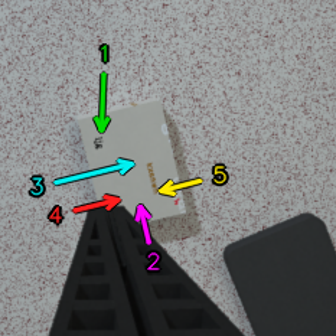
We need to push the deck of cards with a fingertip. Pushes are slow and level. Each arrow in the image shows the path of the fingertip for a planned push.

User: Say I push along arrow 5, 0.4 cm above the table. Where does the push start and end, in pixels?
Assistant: From (200, 180) to (161, 190)

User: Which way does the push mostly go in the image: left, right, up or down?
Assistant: left

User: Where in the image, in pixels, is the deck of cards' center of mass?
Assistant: (130, 163)

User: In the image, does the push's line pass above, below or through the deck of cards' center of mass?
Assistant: Below it

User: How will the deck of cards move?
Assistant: It slides, and turns clockwise by about 15° (seen from above).
